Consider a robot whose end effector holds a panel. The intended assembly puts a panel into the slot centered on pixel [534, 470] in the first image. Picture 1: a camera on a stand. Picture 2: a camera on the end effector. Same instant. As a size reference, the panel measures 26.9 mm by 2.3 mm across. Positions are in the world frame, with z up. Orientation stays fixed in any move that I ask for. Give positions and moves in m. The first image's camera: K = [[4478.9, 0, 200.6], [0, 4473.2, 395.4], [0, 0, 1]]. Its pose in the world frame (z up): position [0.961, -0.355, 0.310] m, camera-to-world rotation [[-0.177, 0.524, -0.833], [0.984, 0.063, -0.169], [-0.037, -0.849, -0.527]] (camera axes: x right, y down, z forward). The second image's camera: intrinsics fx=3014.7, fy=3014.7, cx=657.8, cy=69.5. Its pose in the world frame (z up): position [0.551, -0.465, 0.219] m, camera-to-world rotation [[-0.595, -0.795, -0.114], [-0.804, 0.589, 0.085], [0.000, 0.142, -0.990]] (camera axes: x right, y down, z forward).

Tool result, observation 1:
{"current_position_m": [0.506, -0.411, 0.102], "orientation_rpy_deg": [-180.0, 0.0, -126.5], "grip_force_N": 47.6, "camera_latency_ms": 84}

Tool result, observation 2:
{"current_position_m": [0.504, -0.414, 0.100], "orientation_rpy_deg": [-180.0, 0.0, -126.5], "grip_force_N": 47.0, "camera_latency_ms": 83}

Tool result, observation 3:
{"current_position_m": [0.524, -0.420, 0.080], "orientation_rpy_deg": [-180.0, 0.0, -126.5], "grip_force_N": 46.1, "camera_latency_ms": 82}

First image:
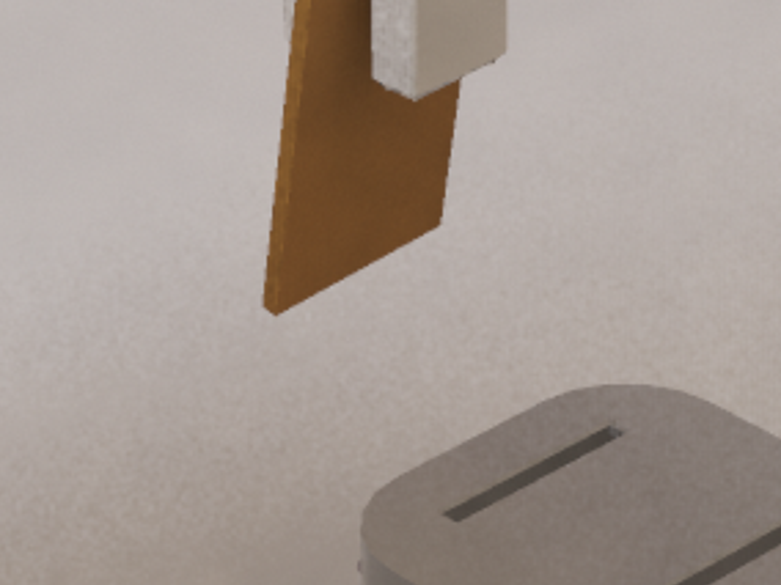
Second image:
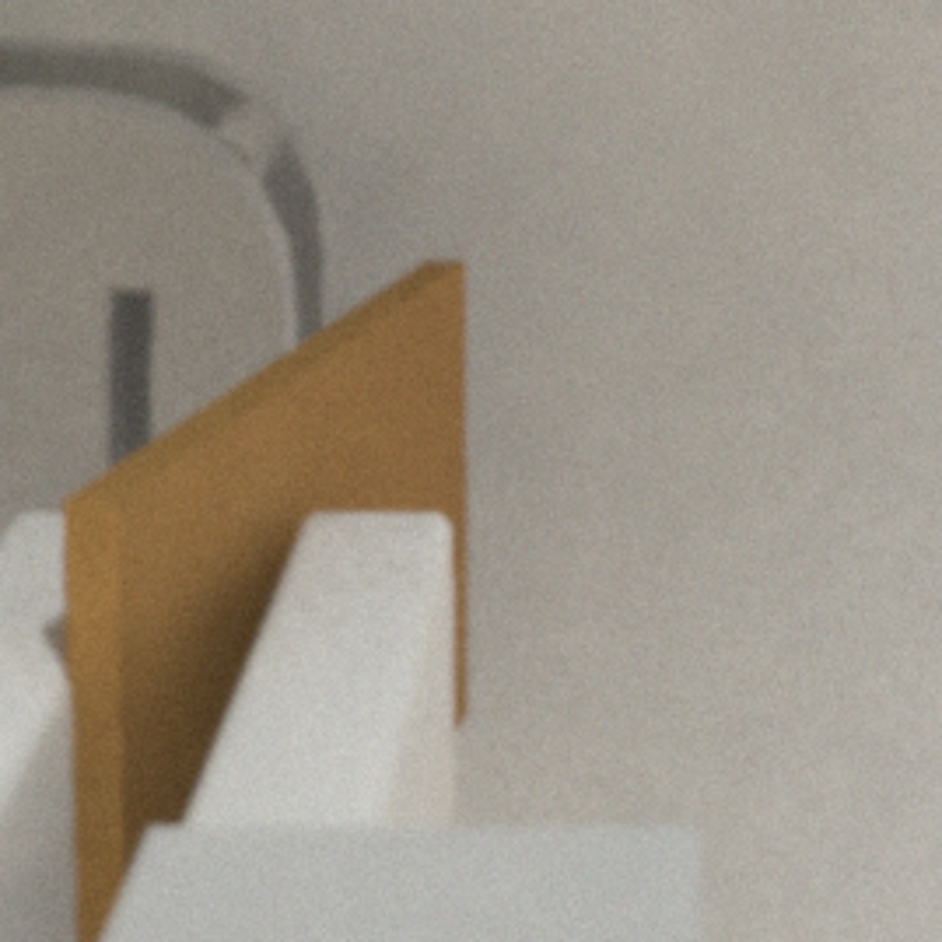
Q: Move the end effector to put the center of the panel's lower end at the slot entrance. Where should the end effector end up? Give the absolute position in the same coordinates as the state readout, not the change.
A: [0.532, -0.398, 0.059]
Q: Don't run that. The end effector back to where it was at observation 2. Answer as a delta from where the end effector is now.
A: [-0.020, 0.006, 0.020]
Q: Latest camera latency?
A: 82 ms
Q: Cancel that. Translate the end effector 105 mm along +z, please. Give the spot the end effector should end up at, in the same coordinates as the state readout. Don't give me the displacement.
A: [0.524, -0.420, 0.185]
